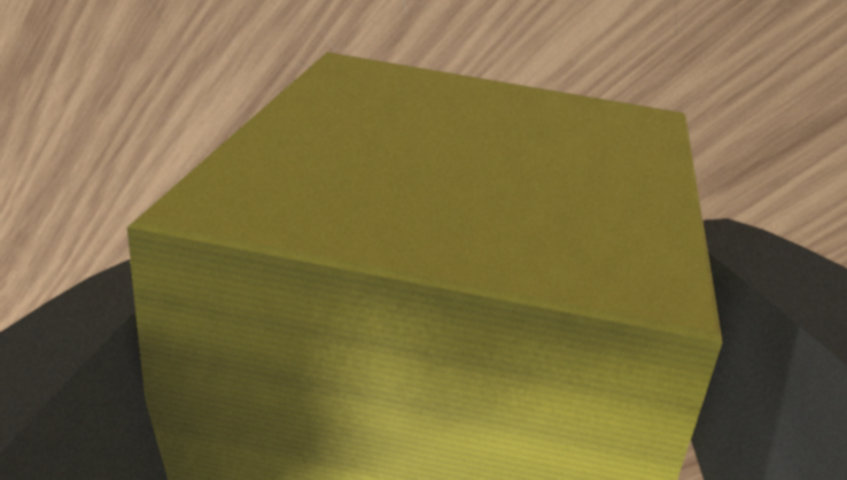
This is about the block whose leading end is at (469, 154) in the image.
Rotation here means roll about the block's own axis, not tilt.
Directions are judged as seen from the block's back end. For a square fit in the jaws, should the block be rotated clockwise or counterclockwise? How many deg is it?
14° clockwise
